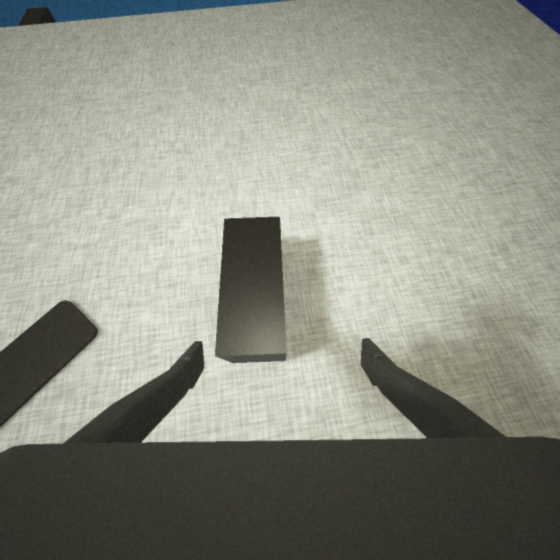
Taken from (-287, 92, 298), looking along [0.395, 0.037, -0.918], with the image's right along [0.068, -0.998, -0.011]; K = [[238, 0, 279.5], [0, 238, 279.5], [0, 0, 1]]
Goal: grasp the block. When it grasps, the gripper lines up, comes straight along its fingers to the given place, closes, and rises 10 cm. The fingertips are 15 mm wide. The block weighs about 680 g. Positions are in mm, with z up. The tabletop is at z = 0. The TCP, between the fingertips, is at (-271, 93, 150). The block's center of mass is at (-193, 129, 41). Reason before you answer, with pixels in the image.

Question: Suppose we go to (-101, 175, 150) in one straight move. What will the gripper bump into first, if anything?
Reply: Path of the gripper's tip: (282, 353) to (203, 149)
Height above the table: 150 mm to 150 mm
Nothing is in the way.
Answer: Nothing
